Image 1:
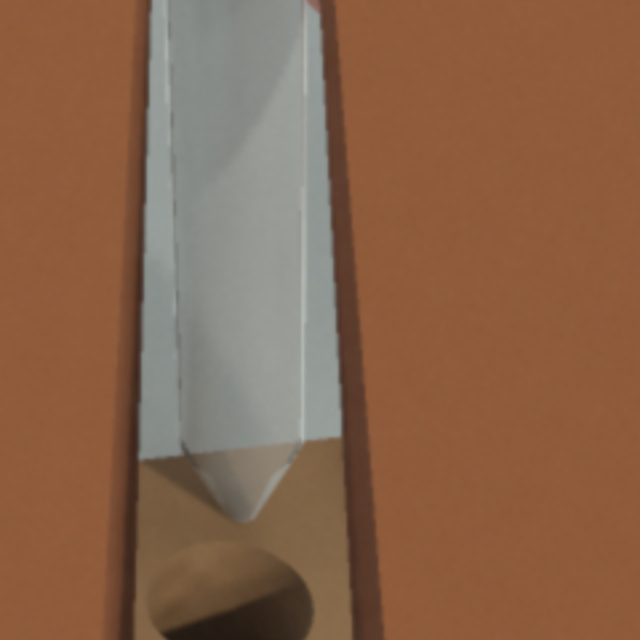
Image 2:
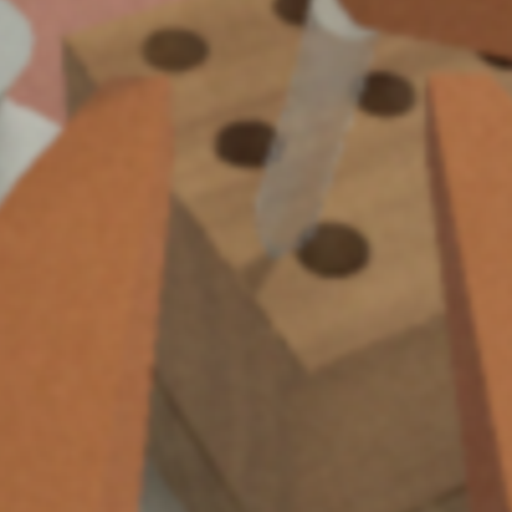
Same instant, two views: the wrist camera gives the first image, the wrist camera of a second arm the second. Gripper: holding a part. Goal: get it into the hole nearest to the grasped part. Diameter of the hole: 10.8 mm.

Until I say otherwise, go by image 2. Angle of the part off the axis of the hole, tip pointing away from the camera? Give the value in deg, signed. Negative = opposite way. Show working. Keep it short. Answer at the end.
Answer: If it were straight, the part would be seen about 41° from end-on
It's seen about 36° from end-on
Its rear end leans 41 - 36 = 5° towards the camera, so its tip points away from the camera
Final answer: 5
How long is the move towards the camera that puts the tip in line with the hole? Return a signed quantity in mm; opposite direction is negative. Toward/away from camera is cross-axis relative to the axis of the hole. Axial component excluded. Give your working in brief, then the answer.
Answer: Image 2: tip at [274, 253], hole at [332, 249]
Image 1: tip at [241, 511], hole at [230, 603]
Let g be the gap along the axis, d the offset away from image 2's camera, and s the offset to the right in image 2
s ≈ -7.8 mm
In image 2 it looks -1.3 mm out along the axis: 0.66 g + 0.75 d + 0.02 s = -1.3
In image 1 it looks -0.2 mm across the axis (right is positive): 0.98 d - 0.19 s = -0.2
Solving: g = 0.2 mm, d = -1.7 mm
Final answer: -1.7
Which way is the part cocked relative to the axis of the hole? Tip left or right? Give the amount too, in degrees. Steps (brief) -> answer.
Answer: Tip at [274, 253]
30 mm back along its center line: [316, 114]
If it were straight, that would be at [285, 93]
The difference has a component of 33.4 px right
At about 8.19 px/mm, that's 33.4 / 8.19 = 4.1 mm
Its rear end leans asin(4.1 / 30) = 8° that way, so its tip points left
Final answer: 8 deg left
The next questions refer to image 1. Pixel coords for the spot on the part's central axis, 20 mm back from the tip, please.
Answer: [239, 287]
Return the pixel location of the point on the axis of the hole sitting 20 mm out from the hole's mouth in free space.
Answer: [271, 354]
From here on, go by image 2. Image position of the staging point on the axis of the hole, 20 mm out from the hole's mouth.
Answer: [343, 147]
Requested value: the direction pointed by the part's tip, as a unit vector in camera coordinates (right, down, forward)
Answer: [-0.21, 0.61, 0.76]
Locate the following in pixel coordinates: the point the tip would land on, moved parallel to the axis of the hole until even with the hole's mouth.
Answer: [274, 254]
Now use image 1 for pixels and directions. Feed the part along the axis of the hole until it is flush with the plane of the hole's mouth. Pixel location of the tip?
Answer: [241, 514]
